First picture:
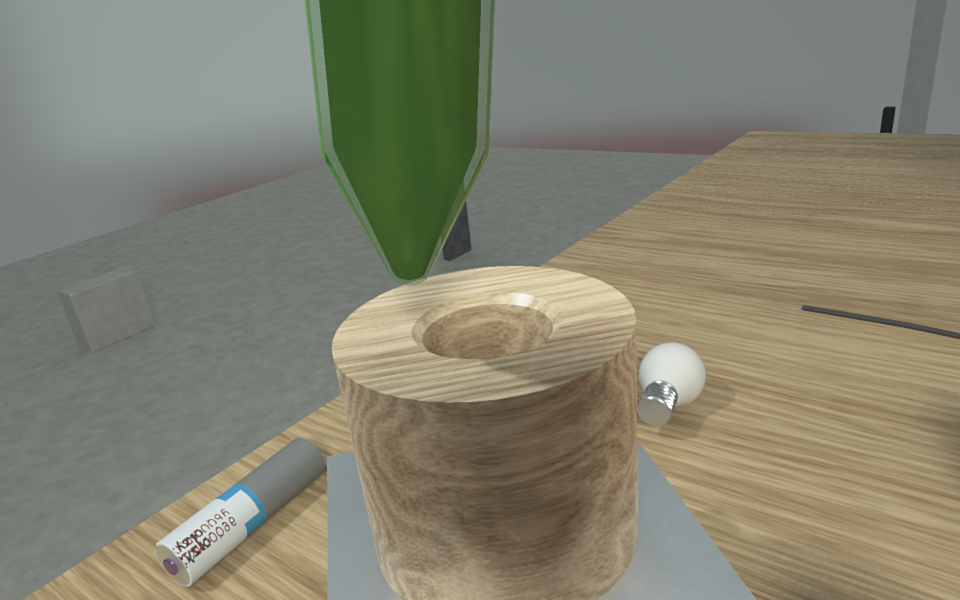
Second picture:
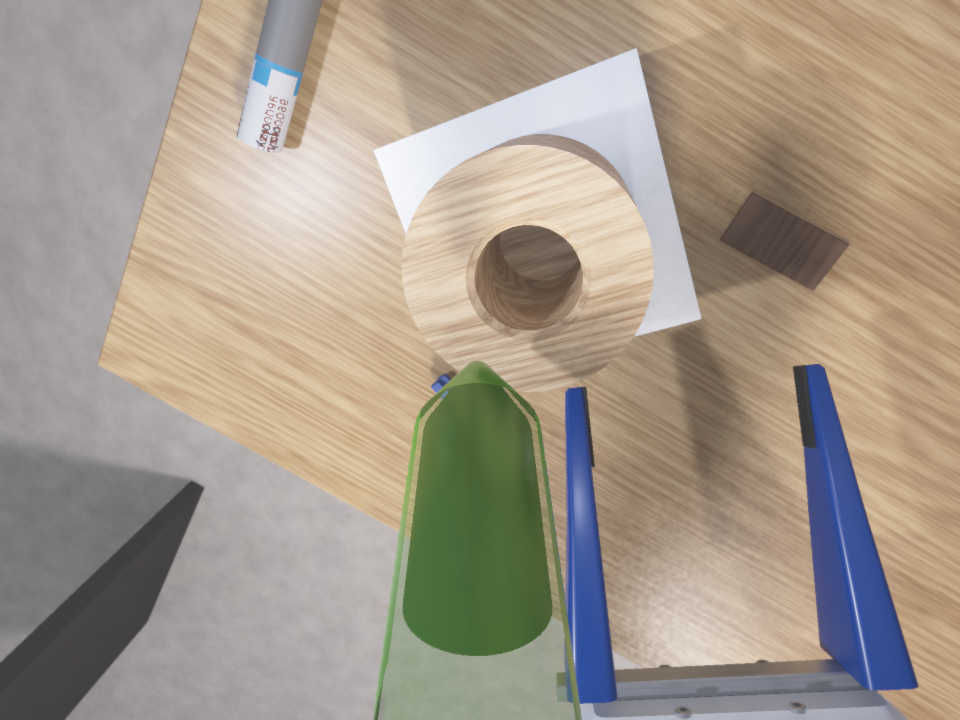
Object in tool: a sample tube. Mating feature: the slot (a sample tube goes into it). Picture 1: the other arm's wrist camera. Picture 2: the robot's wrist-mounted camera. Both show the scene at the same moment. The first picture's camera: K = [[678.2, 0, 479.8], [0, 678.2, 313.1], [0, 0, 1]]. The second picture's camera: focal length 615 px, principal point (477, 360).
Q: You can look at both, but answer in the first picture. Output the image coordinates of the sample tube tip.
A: (409, 275)

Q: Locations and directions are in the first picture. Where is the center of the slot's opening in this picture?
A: (486, 322)

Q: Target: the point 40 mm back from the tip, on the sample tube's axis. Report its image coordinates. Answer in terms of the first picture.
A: (402, 41)

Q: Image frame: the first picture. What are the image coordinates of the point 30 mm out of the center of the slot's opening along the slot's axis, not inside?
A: (470, 183)

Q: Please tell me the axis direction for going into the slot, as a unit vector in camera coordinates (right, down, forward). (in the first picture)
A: [0.10, 0.90, 0.41]

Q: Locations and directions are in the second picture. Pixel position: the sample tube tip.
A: (477, 372)

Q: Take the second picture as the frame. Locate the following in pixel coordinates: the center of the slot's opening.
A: (527, 281)

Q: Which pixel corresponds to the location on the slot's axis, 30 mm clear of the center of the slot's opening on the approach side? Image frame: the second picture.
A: (514, 319)

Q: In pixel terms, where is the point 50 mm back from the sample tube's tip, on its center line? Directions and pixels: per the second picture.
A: (477, 532)

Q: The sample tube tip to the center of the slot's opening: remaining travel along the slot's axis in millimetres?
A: 19 mm

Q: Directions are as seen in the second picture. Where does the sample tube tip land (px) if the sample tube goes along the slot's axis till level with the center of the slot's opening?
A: (488, 344)

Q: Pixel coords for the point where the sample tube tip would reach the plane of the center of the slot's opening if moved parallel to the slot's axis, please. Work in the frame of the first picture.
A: (423, 365)

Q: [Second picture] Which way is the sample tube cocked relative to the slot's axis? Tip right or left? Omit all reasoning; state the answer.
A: Left

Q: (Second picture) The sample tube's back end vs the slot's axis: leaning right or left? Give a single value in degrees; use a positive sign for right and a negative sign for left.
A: 12

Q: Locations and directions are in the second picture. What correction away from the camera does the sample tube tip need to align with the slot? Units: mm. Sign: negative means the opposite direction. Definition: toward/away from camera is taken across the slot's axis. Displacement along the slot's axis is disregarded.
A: -20

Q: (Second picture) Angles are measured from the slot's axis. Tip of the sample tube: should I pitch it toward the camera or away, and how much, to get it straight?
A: Away, 6°

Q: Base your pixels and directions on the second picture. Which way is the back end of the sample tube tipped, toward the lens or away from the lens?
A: Away from the lens
